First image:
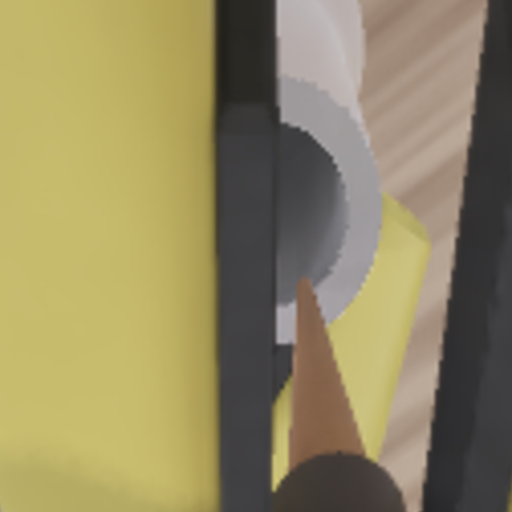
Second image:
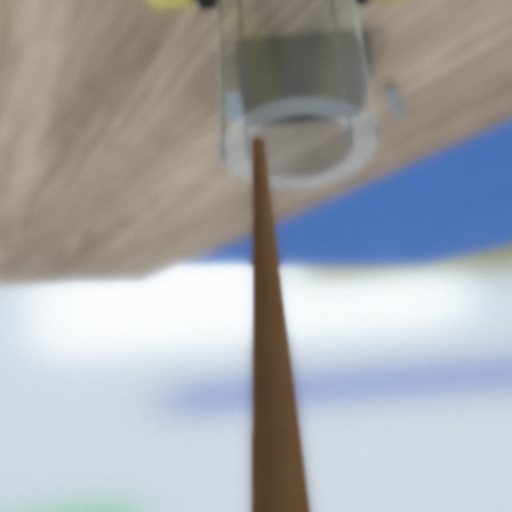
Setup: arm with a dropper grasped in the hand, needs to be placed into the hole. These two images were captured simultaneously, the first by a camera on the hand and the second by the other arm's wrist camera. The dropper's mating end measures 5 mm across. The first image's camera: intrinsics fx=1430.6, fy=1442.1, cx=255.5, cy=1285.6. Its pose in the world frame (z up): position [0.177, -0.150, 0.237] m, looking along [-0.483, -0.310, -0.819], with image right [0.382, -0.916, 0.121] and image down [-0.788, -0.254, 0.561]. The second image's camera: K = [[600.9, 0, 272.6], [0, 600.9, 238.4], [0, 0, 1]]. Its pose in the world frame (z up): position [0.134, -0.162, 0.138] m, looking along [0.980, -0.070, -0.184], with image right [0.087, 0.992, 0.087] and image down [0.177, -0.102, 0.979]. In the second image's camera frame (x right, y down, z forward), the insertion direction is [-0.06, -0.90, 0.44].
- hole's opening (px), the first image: [272, 217]
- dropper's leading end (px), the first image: [304, 285]
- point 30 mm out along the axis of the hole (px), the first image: [285, 367]
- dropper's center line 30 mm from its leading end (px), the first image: [325, 448]
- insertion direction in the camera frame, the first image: [-0.02, -0.75, 0.66]
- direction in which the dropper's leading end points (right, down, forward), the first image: [-0.02, -0.75, 0.66]
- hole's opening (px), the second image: [299, 148]
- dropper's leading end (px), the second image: [258, 141]
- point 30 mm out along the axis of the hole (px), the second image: [333, 503]
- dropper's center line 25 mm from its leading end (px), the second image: [276, 435]
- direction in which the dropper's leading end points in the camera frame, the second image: [-0.06, -0.90, 0.44]
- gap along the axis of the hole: 0.05 cm
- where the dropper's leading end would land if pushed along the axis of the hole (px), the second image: [258, 137]
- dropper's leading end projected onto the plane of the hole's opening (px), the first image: [304, 283]

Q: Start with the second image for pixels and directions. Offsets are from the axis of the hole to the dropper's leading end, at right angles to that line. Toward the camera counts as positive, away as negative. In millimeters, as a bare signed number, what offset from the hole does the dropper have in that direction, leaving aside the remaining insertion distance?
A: 2.3

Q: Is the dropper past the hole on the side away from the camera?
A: No

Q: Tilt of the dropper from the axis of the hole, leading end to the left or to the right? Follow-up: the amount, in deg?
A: 0.0°
